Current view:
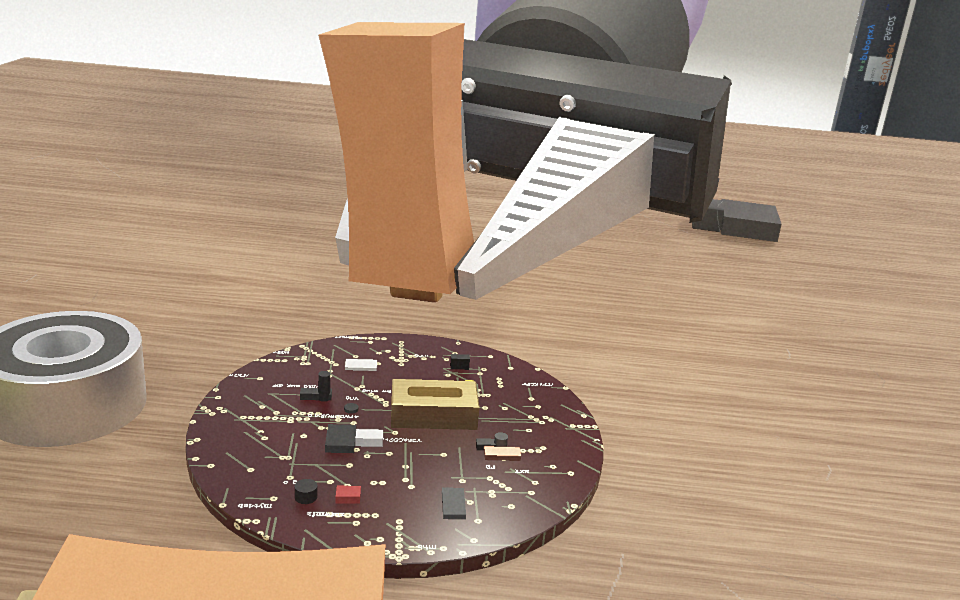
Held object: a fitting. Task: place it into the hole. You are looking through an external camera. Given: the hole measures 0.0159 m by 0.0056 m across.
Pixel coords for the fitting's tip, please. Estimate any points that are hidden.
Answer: (416,296)

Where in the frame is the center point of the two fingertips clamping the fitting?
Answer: (404,268)

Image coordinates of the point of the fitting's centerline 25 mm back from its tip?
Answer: (408,211)

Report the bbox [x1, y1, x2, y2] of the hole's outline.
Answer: [407, 386, 463, 397]

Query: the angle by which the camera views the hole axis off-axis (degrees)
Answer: 60 deg

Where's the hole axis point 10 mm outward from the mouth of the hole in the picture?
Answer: (437,361)

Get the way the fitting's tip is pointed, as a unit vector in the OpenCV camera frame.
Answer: [0.05, 0.90, 0.42]

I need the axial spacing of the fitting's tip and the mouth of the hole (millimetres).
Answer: 30.1 mm

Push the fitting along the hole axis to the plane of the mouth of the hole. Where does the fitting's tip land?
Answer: (411,391)

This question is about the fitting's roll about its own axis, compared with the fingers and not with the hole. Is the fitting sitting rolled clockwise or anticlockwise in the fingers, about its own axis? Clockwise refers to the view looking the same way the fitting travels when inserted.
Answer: anticlockwise

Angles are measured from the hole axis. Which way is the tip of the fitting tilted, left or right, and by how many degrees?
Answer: Right, 7 degrees

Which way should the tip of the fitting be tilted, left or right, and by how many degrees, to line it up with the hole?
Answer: Left, 7 degrees

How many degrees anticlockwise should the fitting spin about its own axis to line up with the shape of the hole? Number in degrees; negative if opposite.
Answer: +27

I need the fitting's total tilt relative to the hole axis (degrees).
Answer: 7 deg

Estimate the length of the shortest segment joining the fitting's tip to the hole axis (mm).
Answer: 6.9 mm
